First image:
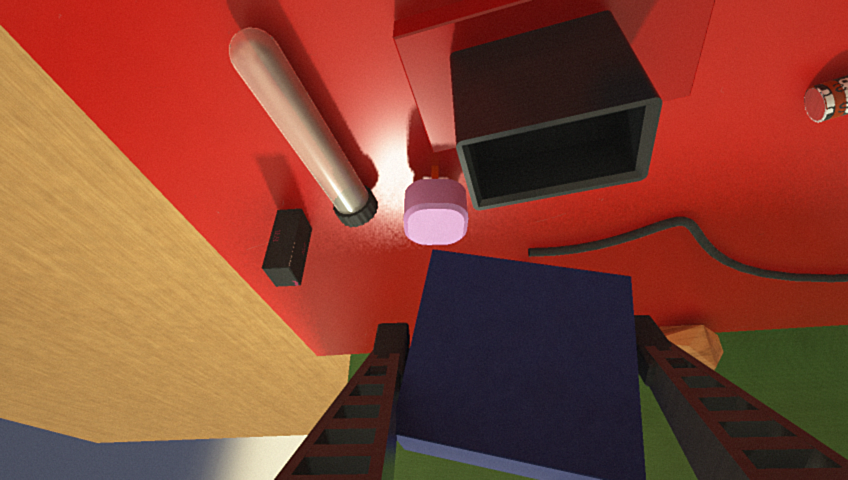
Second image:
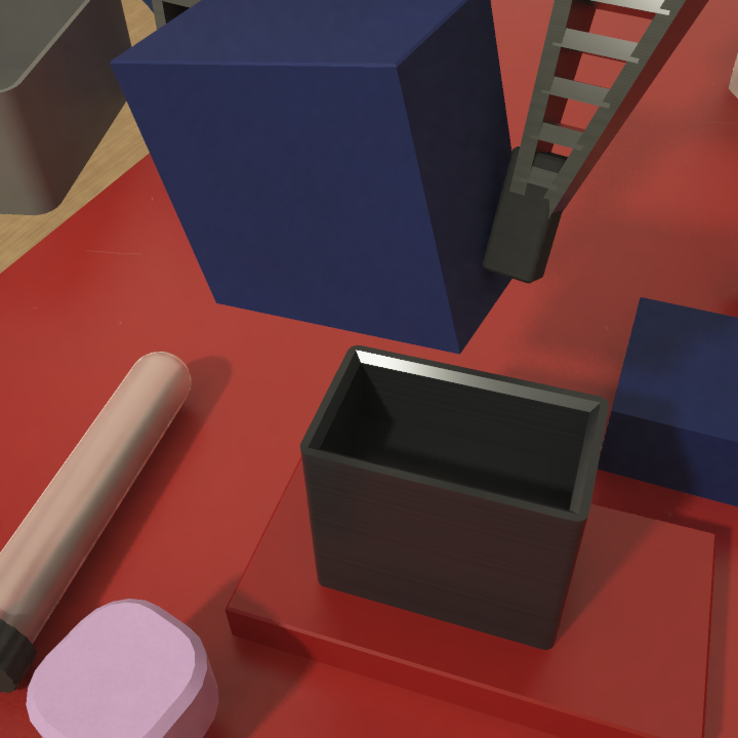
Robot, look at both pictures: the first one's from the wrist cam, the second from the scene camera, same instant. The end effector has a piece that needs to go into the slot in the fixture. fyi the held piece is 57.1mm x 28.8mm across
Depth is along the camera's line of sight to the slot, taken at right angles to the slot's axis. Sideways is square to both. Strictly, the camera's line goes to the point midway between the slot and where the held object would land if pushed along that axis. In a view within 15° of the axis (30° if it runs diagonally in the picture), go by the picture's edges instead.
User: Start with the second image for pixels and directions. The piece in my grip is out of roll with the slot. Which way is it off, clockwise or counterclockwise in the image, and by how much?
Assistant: Clockwise, by 12°.
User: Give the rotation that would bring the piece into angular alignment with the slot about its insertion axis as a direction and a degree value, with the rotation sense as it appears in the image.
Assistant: anticlockwise 12 deg
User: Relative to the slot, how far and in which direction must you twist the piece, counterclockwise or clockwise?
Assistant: Twist it 12° counterclockwise.
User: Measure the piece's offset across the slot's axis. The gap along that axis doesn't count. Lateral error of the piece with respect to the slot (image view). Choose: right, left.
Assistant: Left
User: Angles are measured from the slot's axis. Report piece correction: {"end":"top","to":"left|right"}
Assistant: {"end":"top","to":"right"}
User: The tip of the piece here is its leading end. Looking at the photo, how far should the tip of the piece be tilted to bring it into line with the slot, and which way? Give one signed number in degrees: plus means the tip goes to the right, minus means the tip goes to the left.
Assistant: -12°
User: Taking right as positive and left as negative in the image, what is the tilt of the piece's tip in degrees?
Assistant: 12°
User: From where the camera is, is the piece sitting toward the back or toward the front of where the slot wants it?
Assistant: front
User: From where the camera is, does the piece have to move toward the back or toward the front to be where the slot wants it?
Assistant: back
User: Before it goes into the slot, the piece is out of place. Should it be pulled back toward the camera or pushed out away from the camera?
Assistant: Pushed out
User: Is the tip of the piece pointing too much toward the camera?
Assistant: Yes
